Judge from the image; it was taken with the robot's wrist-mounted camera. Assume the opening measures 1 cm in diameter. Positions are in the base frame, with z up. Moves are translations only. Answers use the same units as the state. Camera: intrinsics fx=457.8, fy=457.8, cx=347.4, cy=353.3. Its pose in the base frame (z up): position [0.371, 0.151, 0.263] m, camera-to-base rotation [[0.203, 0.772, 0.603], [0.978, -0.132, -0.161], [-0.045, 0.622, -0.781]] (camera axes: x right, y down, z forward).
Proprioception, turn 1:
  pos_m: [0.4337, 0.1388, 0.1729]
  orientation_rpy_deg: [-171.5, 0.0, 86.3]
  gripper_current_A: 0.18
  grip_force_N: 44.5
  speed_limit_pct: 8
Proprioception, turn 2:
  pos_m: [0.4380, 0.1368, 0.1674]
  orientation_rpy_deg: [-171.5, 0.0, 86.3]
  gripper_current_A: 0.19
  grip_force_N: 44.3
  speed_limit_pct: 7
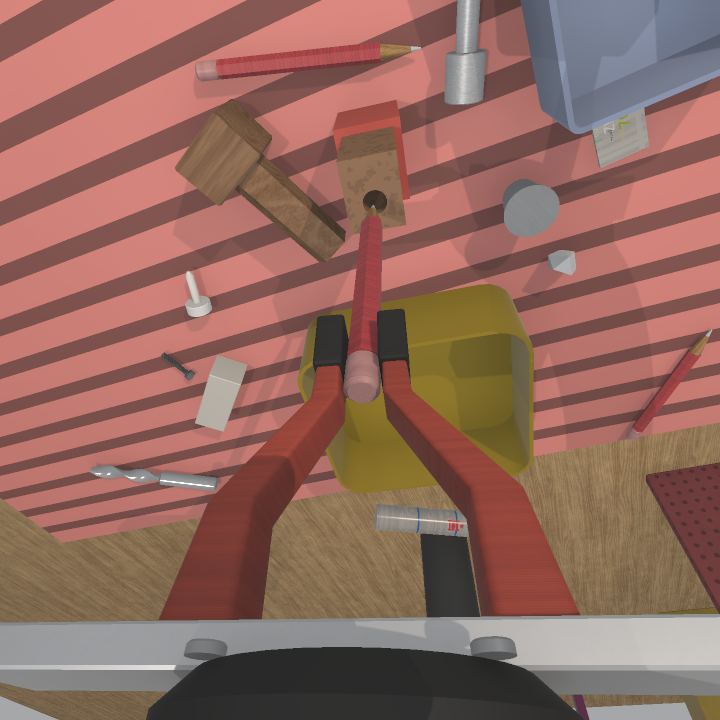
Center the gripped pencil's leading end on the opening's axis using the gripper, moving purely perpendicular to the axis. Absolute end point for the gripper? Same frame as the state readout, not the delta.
[0.4379, 0.1375, 0.1674]
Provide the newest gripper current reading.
0.19 A
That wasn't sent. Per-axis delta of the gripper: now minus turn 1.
[0.0043, -0.0020, -0.0055]
